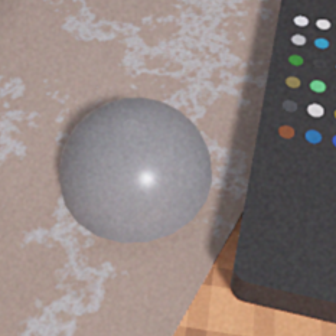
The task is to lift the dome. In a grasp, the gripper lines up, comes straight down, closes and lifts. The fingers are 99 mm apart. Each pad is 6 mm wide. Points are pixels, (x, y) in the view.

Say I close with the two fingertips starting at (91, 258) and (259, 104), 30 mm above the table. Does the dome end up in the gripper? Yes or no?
No
